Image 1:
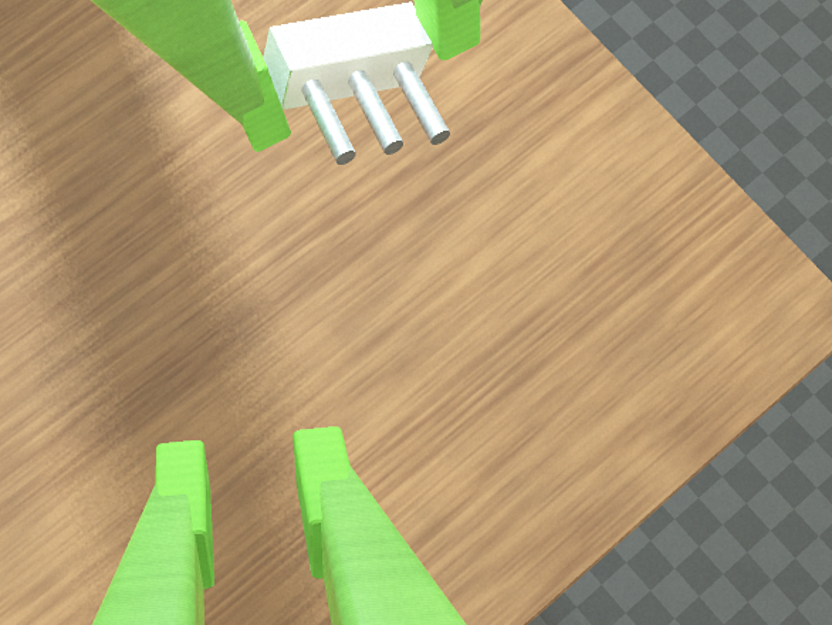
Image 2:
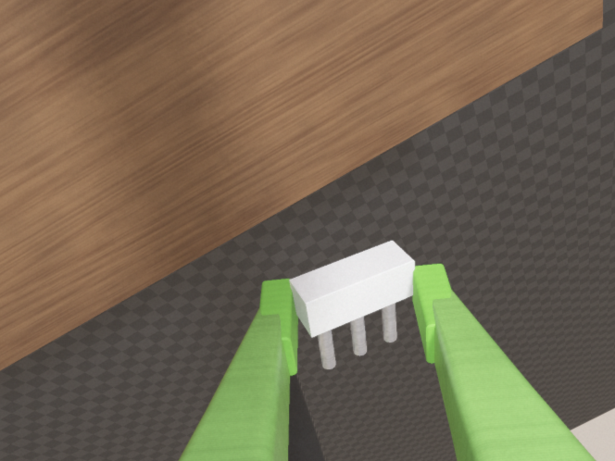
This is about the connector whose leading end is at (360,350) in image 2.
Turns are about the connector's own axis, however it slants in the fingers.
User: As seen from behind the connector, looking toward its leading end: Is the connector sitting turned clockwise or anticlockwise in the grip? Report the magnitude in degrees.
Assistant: 24 degrees anticlockwise
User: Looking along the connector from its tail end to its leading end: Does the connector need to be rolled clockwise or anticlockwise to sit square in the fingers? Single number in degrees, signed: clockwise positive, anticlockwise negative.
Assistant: 24
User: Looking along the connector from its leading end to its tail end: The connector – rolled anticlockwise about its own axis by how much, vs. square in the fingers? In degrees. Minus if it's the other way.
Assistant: -24
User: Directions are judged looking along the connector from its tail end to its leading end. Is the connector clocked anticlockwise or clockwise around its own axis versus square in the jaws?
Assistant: anticlockwise
